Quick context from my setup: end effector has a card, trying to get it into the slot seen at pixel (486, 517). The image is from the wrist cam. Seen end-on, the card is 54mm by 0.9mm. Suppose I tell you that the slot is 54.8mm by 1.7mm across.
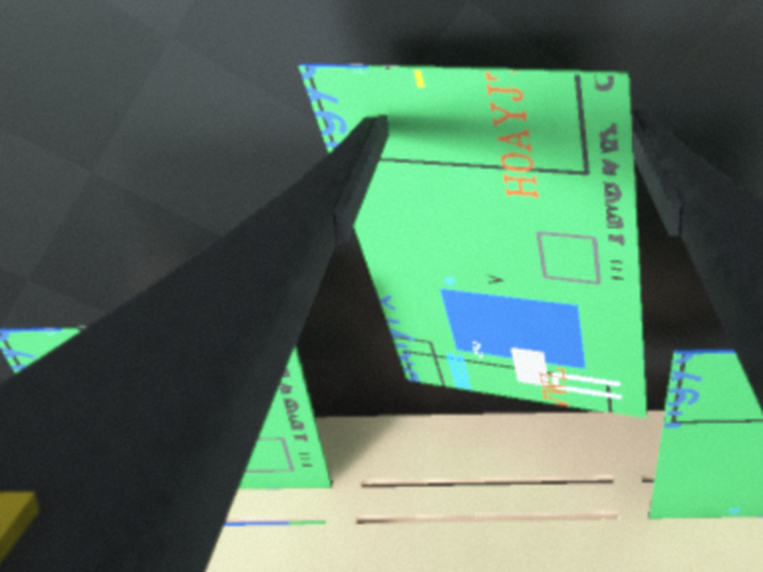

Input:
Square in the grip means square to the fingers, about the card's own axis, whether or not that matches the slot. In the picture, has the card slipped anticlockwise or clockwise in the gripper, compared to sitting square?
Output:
clockwise
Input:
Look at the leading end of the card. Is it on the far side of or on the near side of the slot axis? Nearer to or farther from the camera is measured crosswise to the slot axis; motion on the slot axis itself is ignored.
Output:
far side
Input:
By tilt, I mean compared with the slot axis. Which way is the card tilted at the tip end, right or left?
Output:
Right
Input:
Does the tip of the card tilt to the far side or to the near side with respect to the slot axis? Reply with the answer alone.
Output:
far side
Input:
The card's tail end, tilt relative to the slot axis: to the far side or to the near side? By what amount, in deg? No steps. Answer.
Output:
near side, 2°
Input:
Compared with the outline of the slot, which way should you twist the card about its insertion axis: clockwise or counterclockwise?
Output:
Twist it counterclockwise.
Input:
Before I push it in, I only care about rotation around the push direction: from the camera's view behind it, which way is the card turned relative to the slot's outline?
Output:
Clockwise
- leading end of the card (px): (521, 396)
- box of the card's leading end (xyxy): [413, 377, 640, 417]
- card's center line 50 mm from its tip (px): (487, 234)
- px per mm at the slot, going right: 4.8
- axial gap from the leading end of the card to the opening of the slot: 13.7 mm
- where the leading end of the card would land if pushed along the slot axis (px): (522, 434)
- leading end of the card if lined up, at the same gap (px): (484, 480)
